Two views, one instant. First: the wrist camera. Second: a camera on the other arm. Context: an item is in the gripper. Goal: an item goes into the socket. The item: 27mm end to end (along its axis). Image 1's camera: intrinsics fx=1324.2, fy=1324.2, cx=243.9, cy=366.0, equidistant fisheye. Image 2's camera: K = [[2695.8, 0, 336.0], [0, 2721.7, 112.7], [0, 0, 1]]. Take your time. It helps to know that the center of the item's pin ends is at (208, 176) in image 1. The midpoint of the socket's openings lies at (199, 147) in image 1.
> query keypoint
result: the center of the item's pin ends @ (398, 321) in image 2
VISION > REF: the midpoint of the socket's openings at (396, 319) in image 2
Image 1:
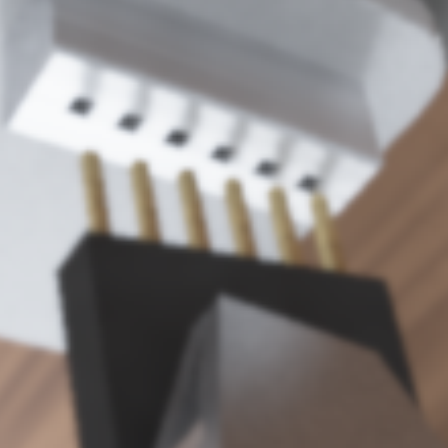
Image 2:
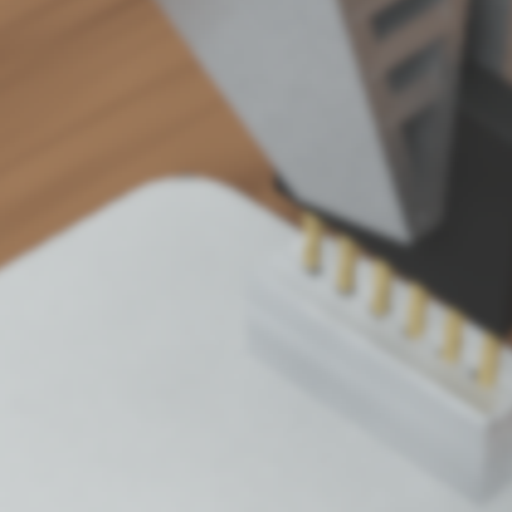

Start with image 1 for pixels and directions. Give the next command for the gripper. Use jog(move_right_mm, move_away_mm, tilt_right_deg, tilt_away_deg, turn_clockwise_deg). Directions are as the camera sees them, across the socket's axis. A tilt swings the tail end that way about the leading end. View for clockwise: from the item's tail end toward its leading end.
jog(-0.3, -1.6, -3, -7, 3)

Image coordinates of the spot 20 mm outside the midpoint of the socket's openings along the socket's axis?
(234, 401)

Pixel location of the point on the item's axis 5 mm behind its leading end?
(221, 238)

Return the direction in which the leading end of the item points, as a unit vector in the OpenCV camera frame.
[-0.17, -0.87, 0.46]

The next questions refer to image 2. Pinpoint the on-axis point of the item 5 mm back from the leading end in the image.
(401, 275)

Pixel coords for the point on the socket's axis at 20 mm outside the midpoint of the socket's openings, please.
(402, 104)

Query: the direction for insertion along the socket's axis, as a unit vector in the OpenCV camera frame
[-0.01, 0.81, 0.58]

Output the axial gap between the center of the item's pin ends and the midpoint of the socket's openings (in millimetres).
1 mm

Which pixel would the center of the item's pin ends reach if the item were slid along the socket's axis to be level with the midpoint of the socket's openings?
(397, 333)

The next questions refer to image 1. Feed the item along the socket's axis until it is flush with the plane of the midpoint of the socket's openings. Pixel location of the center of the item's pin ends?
(207, 163)
